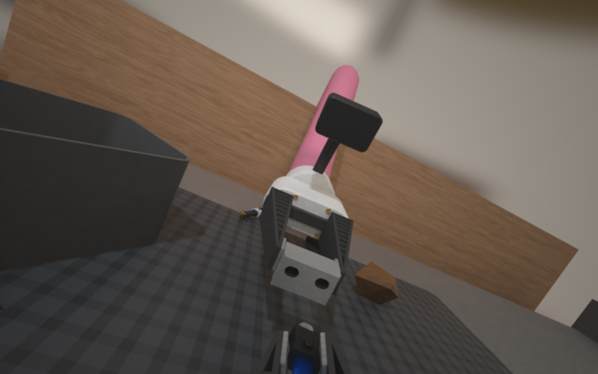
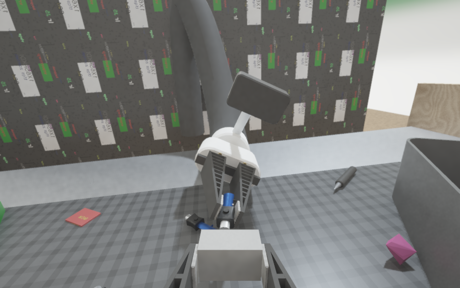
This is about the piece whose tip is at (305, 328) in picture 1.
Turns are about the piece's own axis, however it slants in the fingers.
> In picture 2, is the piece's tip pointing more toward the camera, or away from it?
toward

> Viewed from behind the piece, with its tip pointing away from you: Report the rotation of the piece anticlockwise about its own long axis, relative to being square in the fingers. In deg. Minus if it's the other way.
-23

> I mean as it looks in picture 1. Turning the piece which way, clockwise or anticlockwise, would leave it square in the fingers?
anticlockwise

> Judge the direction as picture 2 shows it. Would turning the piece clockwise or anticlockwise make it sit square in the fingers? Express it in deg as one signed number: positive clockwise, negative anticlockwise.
23
